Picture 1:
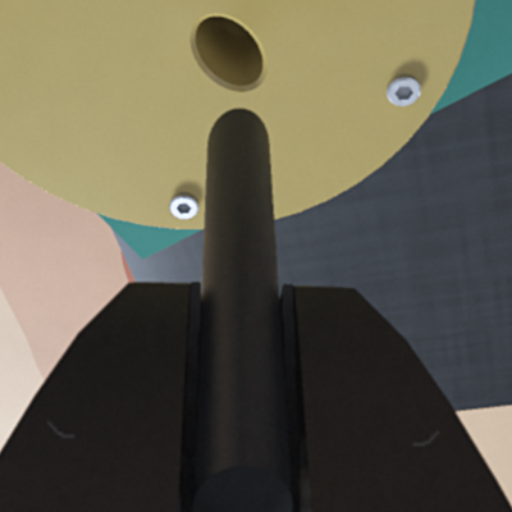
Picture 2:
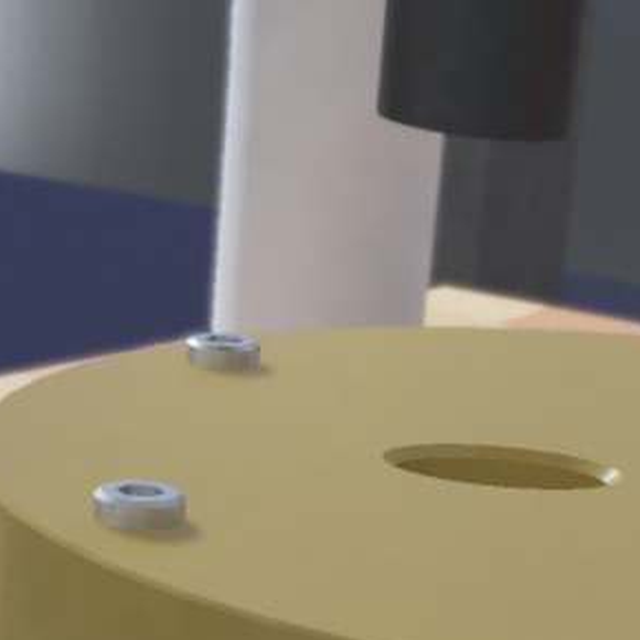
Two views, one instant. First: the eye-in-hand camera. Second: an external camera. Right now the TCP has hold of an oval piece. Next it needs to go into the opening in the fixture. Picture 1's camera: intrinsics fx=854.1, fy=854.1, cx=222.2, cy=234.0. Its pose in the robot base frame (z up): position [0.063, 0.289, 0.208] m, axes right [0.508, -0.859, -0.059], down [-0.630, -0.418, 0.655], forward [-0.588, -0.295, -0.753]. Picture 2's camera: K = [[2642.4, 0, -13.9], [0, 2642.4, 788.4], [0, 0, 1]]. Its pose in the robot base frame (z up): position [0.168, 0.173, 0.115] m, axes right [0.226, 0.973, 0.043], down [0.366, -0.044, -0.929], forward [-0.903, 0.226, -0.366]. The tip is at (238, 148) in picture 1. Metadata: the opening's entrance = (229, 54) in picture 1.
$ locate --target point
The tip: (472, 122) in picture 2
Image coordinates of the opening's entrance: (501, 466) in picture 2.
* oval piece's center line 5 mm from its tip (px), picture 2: (480, 49)

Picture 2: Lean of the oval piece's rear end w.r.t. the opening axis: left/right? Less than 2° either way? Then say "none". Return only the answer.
none
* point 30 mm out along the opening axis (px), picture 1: (219, 147)
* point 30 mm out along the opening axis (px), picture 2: (550, 47)
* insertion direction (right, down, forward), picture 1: [0.06, -0.65, 0.75]
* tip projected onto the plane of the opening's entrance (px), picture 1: (244, 72)
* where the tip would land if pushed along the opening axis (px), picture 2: (436, 460)

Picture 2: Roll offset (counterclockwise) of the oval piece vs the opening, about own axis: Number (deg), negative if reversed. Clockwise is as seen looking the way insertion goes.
-37

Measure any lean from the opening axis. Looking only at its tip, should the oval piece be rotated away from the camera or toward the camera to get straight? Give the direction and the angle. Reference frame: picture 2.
Toward the camera, 3°

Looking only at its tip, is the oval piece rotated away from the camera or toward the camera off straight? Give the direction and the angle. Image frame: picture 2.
Away from the camera, 3°
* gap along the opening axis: 25 mm

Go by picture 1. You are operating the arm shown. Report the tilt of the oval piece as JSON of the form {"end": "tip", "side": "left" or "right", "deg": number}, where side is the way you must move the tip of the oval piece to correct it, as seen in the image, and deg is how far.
{"end": "tip", "side": "right", "deg": 3}

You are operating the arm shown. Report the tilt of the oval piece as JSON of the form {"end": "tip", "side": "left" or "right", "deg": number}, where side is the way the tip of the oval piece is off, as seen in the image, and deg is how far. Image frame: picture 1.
{"end": "tip", "side": "left", "deg": 3}
